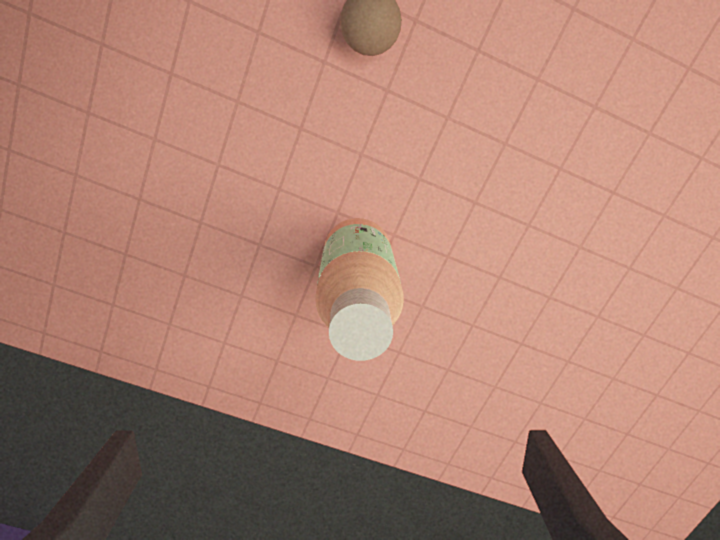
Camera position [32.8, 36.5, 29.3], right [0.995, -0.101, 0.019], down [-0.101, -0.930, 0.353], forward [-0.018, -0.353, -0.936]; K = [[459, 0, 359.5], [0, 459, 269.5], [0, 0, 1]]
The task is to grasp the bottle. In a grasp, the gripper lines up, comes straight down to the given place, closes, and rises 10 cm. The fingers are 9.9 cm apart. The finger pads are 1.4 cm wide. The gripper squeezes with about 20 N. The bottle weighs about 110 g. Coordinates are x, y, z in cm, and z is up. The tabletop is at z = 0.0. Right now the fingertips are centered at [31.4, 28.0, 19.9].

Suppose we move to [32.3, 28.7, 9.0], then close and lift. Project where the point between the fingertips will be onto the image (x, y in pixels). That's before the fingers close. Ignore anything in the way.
[358, 272]

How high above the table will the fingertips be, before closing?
9.0 cm

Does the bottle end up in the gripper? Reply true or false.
false

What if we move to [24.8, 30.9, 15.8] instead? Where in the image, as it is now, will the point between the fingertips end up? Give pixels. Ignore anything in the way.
[121, 309]

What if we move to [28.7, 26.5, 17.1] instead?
[260, 435]

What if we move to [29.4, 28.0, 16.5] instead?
[275, 382]

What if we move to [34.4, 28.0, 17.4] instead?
[431, 384]

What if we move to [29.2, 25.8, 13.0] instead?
[292, 378]

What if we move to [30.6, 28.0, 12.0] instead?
[321, 317]
